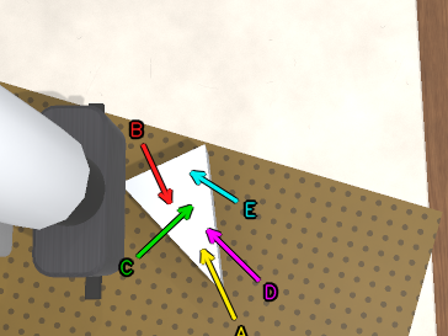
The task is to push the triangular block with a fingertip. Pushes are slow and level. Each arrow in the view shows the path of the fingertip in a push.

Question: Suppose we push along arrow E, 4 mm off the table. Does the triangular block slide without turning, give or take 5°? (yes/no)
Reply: no
